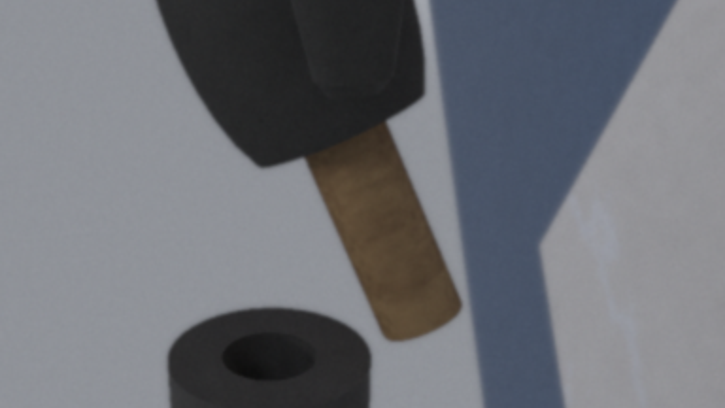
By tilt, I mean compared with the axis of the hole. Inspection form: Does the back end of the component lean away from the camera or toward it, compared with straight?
The back end leans 11° away from the camera.

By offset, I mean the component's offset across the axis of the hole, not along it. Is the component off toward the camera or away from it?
away

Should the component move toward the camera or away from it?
toward

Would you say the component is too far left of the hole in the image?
No

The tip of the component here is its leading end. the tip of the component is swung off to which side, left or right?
right

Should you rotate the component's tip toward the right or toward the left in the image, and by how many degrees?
Toward the left, 24°
